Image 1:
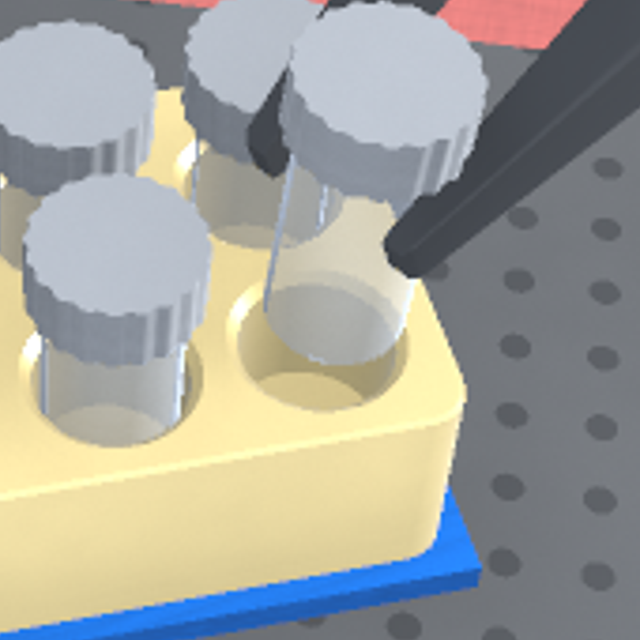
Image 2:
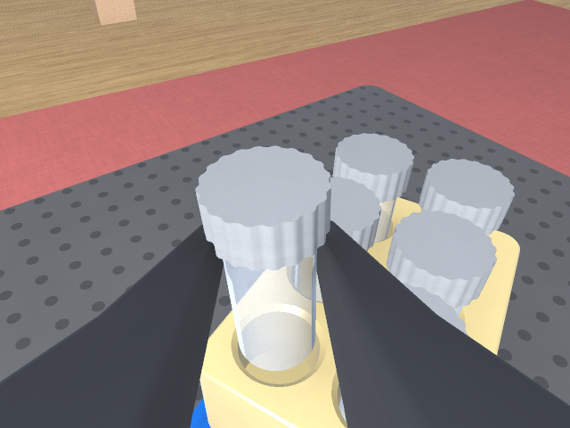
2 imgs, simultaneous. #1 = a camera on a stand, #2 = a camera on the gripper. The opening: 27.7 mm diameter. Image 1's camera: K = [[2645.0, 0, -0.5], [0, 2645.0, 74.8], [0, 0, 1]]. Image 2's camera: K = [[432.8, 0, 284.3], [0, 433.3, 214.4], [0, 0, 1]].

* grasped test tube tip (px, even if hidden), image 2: (277,337)
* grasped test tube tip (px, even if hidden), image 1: (333,310)
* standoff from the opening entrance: 6.4 mm
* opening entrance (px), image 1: (317,338)
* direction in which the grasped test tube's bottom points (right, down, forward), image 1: [-0.05, 0.66, 0.75]
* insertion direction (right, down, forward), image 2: [-0.02, 0.76, 0.65]
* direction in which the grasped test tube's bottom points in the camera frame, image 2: [0.04, 0.76, 0.65]
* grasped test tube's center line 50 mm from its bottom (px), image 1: (377,120)
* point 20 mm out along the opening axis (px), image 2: (280,304)
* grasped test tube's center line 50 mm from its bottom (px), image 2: (266,219)

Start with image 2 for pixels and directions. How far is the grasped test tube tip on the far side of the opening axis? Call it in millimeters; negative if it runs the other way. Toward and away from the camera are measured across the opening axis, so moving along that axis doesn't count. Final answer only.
-2.4
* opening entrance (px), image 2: (278,341)

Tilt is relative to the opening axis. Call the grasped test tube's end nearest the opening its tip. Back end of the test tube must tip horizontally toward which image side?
Right

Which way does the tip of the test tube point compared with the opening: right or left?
Right

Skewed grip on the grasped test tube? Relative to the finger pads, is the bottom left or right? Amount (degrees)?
right, 4°
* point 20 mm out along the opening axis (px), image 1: (327,263)
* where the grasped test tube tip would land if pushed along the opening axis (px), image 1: (329,333)
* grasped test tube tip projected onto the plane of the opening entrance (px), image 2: (276,348)

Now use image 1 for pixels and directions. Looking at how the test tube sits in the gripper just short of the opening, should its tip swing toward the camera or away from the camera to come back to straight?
Its tip should swing 2° toward the camera.

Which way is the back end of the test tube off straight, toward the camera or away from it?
Toward the camera, by 2°.

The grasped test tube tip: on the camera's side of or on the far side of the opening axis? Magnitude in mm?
far side, 1.5 mm
